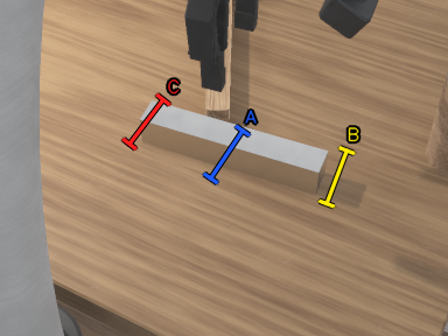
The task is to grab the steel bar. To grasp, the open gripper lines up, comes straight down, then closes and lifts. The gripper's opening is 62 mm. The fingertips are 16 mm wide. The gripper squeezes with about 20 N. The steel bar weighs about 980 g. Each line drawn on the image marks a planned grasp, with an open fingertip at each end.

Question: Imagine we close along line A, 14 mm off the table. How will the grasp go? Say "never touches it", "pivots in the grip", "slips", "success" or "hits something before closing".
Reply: success
